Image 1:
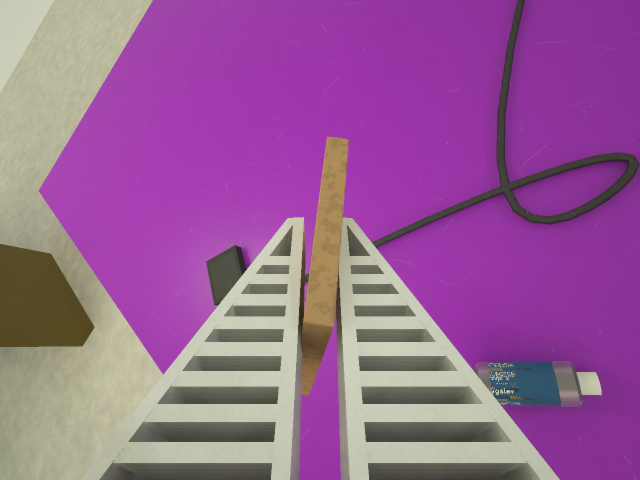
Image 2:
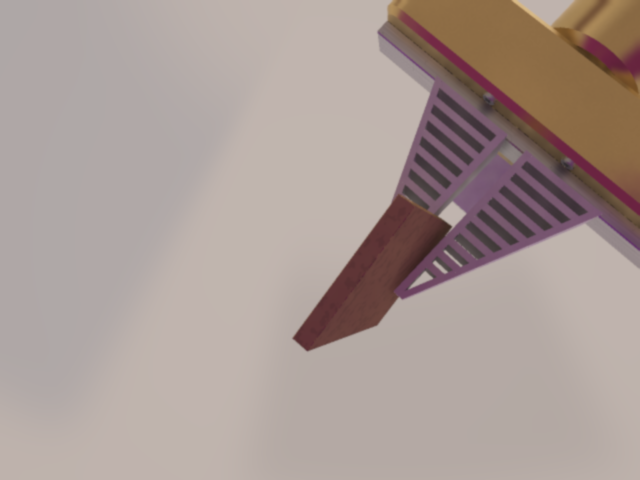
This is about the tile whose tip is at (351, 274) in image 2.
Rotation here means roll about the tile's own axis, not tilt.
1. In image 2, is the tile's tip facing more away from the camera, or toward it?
toward

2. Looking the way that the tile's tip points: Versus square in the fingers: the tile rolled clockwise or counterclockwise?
clockwise

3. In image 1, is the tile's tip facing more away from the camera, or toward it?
away
